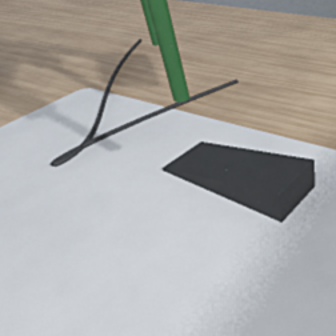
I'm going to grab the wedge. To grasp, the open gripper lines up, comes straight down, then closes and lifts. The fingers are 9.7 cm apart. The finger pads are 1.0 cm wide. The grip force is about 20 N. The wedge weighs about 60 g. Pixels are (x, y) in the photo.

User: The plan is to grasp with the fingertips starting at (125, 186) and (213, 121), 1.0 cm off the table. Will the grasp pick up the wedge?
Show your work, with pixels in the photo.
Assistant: Way in: clear.
Between the pads: nothing. They close 0.6 cm short of it.
Answer: No.
